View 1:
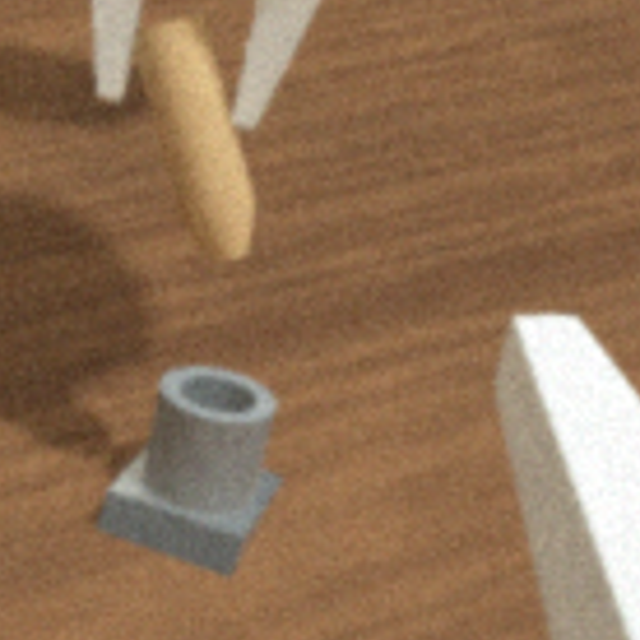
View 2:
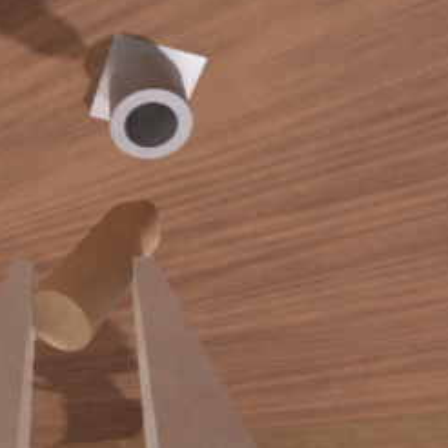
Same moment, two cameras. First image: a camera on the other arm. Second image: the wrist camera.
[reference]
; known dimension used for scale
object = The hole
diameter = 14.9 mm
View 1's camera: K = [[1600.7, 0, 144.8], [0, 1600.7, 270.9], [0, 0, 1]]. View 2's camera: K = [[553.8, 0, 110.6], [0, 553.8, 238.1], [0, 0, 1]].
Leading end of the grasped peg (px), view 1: [230, 257]
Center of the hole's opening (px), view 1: [218, 394]
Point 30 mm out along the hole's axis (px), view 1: [249, 248]
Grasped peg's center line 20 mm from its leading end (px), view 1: [201, 150]
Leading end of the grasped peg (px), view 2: [145, 212]
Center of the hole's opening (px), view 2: [151, 125]
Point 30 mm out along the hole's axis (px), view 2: [161, 198]
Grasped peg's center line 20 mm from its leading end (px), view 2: [111, 255]
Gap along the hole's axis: 29.4 mm
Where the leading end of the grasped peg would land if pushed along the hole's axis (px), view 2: [138, 141]
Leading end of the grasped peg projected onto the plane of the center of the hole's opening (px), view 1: [199, 401]

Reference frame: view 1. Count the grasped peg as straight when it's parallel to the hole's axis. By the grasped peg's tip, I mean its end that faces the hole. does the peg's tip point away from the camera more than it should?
no

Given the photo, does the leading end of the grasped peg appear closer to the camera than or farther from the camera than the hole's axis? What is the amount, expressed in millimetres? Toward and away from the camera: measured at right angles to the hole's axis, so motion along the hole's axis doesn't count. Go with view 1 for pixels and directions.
5.1 mm closer

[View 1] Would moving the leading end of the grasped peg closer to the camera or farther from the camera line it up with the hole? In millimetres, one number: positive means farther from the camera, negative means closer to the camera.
+5.1

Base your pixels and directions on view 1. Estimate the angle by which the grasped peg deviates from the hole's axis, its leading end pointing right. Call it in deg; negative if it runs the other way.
+27

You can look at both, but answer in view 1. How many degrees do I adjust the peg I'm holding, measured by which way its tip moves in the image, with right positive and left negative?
-27°
